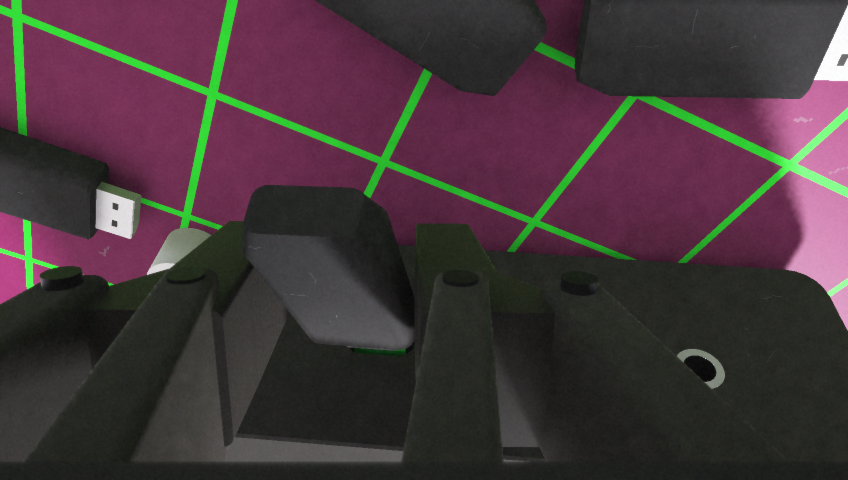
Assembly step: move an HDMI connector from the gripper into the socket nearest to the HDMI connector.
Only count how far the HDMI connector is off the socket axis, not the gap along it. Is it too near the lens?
Yes
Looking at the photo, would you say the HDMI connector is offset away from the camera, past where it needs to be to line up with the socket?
No
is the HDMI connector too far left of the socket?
yes
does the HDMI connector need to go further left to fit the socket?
no
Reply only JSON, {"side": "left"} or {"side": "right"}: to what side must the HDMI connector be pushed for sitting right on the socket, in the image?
{"side": "right"}
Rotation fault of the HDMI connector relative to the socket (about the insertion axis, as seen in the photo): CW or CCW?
CW
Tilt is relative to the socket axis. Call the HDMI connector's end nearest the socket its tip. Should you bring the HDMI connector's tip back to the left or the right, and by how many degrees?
The left, 9°
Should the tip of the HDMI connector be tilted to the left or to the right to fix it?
The tip should be tilted to the left.
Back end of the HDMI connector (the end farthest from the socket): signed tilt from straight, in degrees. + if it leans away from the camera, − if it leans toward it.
-16°
